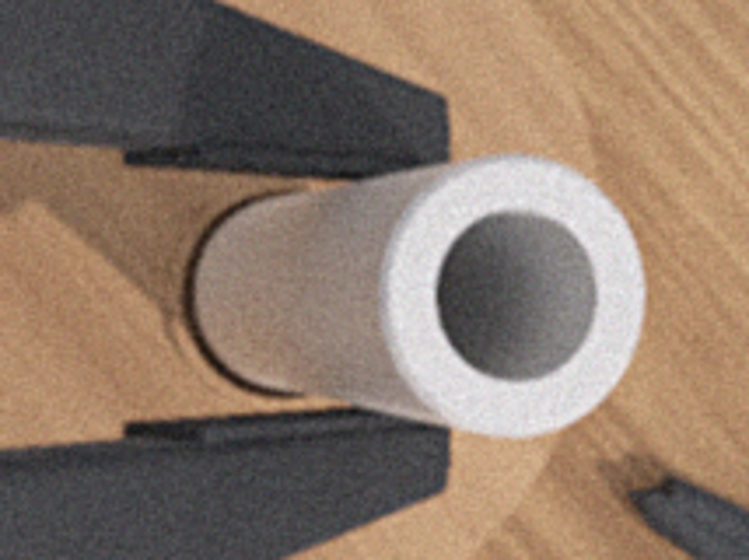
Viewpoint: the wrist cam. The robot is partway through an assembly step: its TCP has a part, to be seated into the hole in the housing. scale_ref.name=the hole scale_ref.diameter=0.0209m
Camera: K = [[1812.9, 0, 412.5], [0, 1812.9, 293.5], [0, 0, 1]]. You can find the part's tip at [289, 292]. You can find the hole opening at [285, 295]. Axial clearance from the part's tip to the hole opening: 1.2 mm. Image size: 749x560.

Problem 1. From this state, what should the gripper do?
It's lined up and straight, so guide it straight in.
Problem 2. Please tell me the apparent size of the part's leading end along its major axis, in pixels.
190 px
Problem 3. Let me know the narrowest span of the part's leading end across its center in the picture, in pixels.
183 px
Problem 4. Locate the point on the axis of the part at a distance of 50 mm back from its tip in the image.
[456, 294]
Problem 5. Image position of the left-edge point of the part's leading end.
[195, 292]
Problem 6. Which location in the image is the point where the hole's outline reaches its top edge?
[285, 190]
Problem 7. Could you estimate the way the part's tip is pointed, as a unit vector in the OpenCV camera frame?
[-0.31, 0.00, 0.95]
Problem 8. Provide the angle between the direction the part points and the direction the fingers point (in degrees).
58 degrees
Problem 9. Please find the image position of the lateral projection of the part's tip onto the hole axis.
[288, 295]
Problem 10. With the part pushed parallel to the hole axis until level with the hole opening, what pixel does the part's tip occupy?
[286, 292]
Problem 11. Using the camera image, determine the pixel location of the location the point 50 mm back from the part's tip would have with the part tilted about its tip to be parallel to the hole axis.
[456, 293]
